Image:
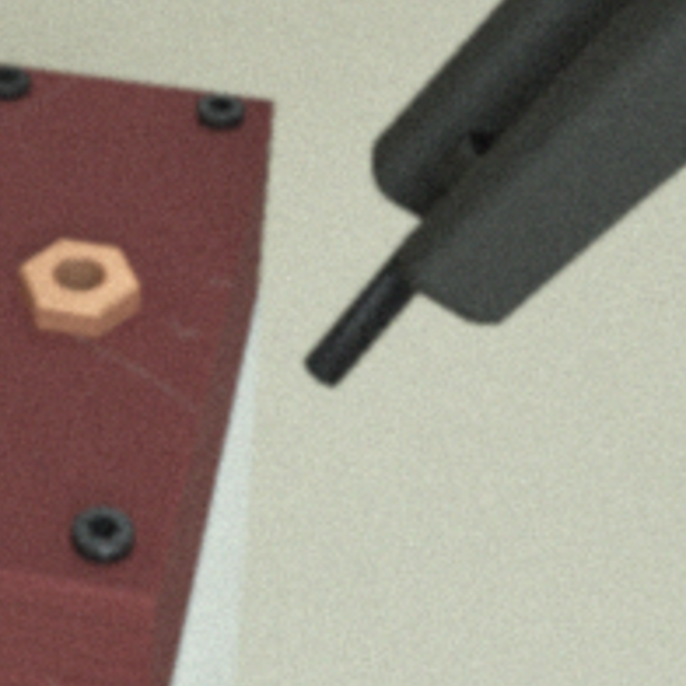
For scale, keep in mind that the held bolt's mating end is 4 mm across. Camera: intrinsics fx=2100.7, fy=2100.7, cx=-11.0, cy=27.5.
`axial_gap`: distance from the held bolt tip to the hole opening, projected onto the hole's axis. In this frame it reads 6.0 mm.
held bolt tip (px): (320, 371)
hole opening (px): (79, 274)
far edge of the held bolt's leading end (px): (320, 357)
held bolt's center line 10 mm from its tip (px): (385, 296)
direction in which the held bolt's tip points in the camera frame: [-0.48, 0.73, 0.49]
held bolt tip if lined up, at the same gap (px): (80, 225)
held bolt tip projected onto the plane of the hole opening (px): (315, 422)
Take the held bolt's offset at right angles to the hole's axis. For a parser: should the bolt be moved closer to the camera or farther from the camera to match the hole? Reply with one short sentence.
It should be moved farther from the camera.
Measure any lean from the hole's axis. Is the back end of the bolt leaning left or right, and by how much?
Right, 29°
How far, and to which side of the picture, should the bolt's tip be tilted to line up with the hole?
29° to the right
